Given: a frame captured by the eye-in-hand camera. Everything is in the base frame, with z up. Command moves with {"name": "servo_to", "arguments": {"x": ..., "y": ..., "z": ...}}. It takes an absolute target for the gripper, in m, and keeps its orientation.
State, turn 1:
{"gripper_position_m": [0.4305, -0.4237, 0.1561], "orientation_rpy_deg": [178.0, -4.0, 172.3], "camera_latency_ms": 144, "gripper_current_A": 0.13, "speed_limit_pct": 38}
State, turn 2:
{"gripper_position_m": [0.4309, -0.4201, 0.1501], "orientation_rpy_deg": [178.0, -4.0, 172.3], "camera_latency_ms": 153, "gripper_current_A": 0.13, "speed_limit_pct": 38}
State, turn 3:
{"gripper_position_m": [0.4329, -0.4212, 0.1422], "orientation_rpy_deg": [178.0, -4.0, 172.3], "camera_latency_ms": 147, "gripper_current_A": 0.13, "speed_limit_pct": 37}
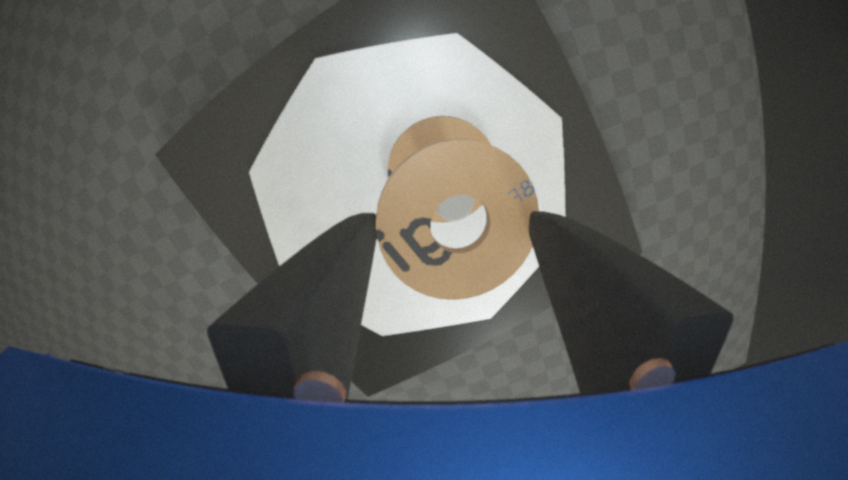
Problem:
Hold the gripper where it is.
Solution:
{"name": "servo_to", "arguments": {"x": 0.4329, "y": -0.4212, "z": 0.1422}}

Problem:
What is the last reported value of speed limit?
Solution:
37%

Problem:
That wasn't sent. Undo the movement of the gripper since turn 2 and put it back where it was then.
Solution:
{"name": "servo_to", "arguments": {"x": 0.4309, "y": -0.4201, "z": 0.1501}}
